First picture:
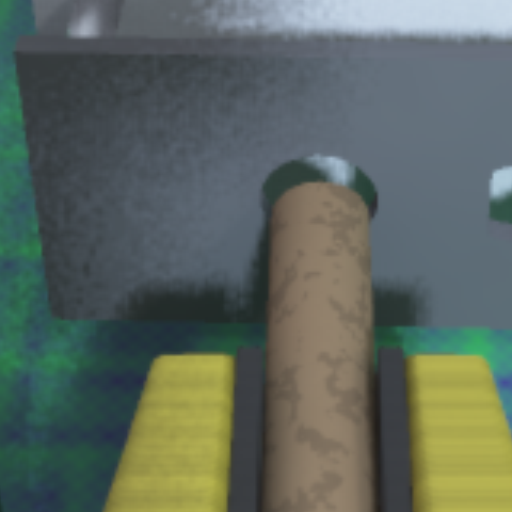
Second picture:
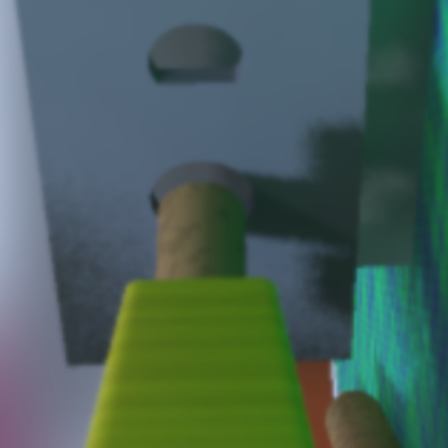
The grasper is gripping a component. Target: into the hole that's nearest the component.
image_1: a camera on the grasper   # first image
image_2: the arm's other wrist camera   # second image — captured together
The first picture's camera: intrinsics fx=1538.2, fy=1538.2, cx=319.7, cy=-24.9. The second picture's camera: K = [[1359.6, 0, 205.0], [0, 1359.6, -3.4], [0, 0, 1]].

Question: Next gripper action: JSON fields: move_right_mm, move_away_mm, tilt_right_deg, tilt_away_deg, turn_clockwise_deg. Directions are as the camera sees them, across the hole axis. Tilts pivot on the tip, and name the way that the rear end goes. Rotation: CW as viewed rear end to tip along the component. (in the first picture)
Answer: {"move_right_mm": -0.2, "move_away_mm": 0.1, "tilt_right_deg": -2, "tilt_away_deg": 0, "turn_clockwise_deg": 0}

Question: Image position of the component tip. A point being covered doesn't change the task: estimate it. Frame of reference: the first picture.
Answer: (320, 209)

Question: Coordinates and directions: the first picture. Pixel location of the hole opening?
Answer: (319, 200)

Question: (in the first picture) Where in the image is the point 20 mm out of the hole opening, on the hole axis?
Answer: (312, 349)

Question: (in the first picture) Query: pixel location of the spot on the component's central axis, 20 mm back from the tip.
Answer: (320, 360)

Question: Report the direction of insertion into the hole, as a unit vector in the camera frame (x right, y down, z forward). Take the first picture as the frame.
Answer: [0.03, -0.57, 0.82]

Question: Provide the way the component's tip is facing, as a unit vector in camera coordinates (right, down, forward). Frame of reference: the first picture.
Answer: [0.00, -0.57, 0.82]

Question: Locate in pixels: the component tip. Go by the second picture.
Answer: (201, 206)

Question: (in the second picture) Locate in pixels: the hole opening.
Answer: (202, 199)

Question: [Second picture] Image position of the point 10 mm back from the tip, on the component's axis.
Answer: (201, 269)

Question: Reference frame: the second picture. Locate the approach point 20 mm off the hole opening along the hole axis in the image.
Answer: (202, 334)

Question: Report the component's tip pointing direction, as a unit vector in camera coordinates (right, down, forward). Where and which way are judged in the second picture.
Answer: [0.00, -0.57, 0.82]

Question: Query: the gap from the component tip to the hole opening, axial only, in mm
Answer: 1.3 mm

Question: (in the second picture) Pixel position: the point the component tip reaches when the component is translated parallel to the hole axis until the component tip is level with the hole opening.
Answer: (201, 198)

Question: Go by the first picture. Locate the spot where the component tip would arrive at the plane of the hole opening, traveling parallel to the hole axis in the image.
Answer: (320, 200)
